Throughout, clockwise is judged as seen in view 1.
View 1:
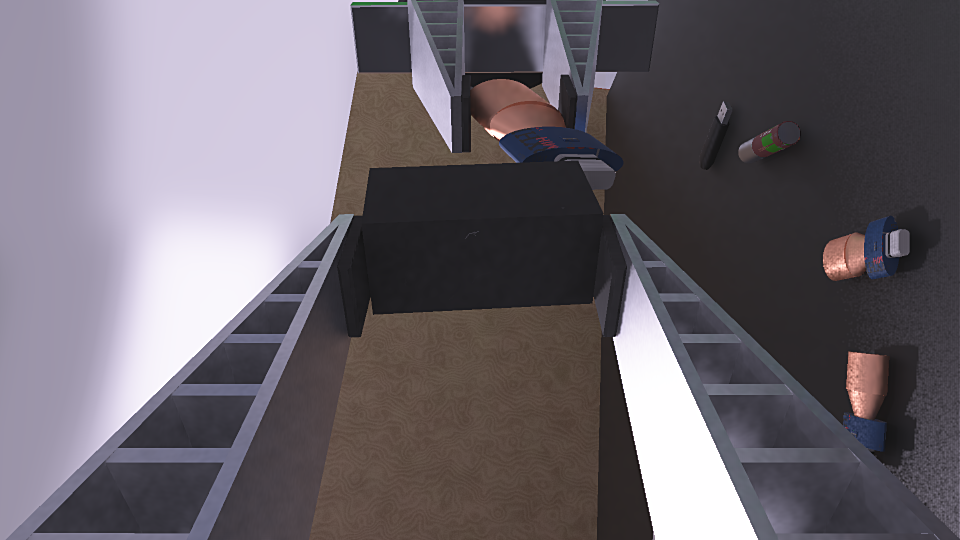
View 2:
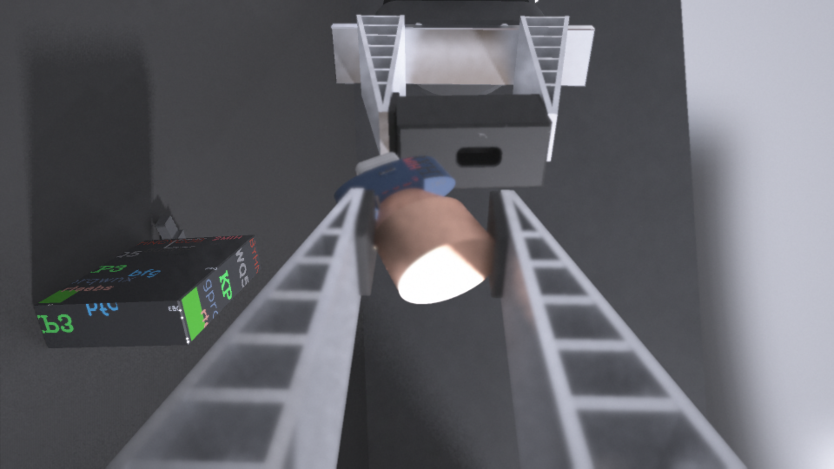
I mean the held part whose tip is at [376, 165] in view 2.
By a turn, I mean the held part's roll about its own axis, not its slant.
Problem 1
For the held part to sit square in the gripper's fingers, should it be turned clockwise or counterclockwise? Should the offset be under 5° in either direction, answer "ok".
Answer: counterclockwise
